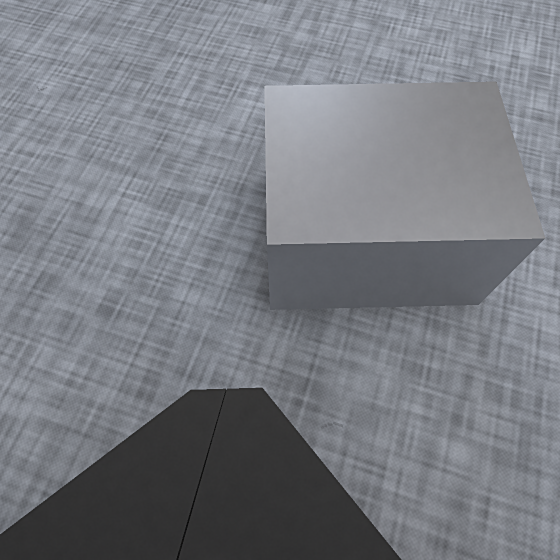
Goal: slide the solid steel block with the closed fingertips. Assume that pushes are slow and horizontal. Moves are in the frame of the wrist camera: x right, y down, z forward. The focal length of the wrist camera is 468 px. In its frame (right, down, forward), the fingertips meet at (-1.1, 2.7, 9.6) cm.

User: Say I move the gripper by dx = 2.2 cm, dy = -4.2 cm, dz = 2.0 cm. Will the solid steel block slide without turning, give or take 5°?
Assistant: No

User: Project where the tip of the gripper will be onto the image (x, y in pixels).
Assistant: (324, 219)

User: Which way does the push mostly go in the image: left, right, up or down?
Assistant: up
